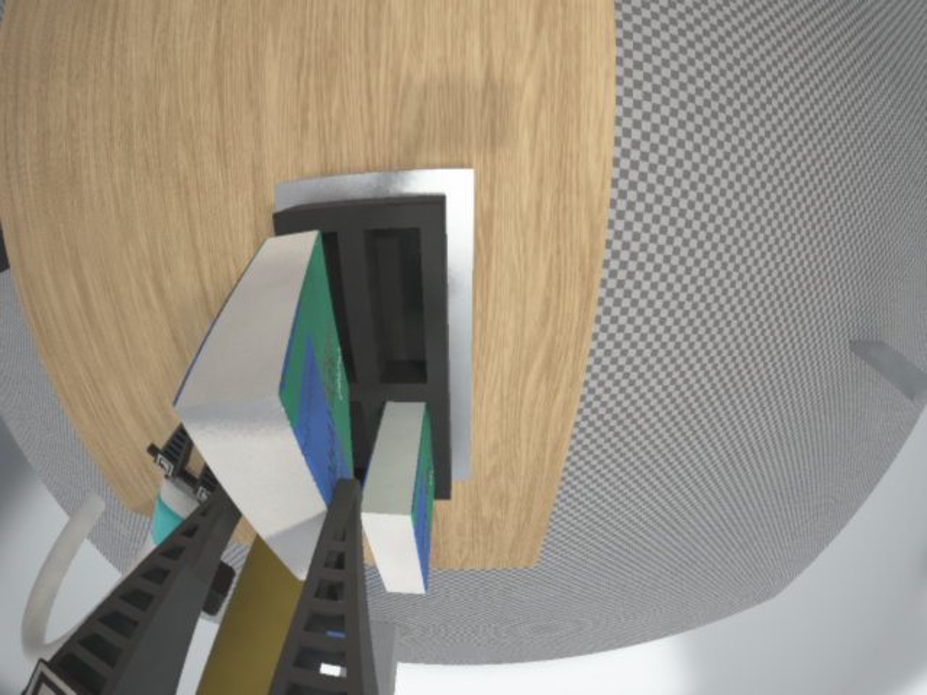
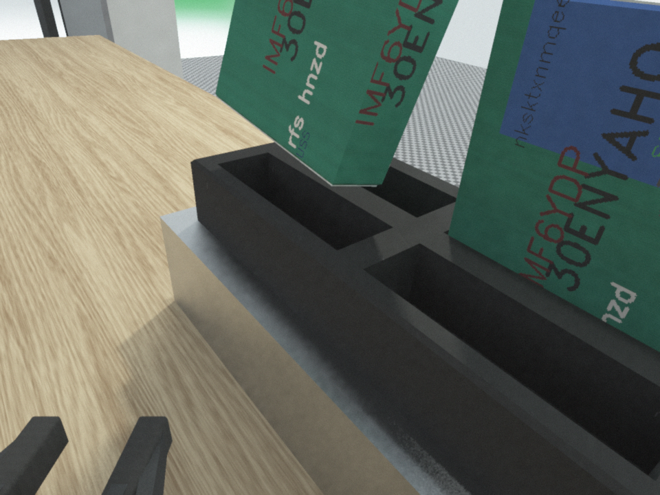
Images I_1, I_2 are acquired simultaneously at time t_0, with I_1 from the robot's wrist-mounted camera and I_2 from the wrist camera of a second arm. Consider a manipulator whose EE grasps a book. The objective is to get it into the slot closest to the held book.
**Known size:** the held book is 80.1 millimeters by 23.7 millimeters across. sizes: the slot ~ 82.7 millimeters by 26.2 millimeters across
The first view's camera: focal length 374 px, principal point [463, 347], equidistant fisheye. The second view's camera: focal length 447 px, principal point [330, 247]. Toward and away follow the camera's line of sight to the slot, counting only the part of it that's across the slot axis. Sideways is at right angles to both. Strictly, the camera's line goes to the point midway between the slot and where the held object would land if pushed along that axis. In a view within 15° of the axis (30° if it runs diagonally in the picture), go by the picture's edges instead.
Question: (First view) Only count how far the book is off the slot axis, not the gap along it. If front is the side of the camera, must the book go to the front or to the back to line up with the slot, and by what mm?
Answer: To the back, 5.1 mm.

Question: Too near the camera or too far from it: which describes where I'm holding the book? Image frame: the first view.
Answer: Too near the camera.
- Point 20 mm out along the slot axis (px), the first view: [308, 331]
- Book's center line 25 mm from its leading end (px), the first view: [303, 350]
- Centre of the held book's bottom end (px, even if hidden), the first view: [308, 319]

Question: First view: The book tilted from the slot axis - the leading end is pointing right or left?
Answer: Left

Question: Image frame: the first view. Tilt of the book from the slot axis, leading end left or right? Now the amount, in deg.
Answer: 15 degrees left
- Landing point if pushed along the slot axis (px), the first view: [323, 302]
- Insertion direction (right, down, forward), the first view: [0.00, -0.48, 0.88]
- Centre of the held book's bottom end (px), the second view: [290, 138]
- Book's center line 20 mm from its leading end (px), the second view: [305, 86]
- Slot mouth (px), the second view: [296, 192]
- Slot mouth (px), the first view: [322, 314]
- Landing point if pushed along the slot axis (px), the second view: [289, 186]
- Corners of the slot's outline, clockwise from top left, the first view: [286, 235], [337, 231], [357, 383], [313, 382]
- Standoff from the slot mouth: 2.00 cm
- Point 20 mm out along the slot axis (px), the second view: [296, 144]
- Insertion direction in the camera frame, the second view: [-0.05, 0.83, 0.55]
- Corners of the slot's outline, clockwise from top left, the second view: [217, 164], [268, 152], [393, 227], [336, 250]
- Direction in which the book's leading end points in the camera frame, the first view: [-0.27, -0.55, 0.79]

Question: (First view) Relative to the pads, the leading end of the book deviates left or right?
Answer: Left
